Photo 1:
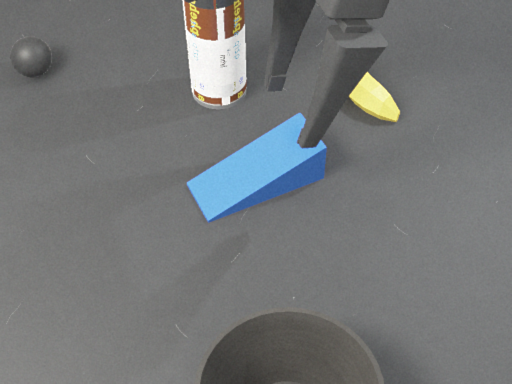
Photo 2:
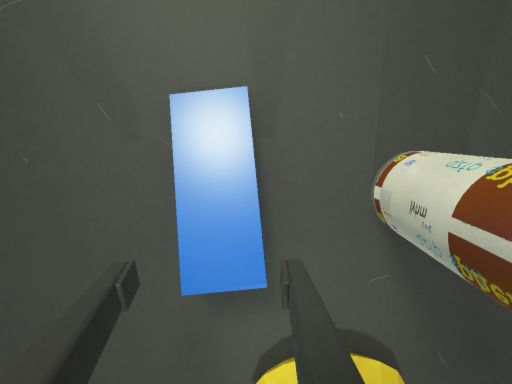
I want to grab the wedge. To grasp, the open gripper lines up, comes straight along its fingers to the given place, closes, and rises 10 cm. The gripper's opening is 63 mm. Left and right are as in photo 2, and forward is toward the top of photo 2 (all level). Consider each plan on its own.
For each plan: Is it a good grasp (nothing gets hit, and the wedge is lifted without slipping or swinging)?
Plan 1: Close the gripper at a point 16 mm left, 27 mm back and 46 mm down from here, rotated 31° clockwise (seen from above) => No
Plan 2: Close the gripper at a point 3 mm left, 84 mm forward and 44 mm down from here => No
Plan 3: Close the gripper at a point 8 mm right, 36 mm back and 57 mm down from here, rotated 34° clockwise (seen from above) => No
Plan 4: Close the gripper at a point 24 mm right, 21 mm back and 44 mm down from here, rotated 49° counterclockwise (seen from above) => No
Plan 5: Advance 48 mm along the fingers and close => Yes
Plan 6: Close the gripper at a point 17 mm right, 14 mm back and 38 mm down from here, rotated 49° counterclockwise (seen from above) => No
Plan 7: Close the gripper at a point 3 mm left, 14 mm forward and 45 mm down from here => Yes
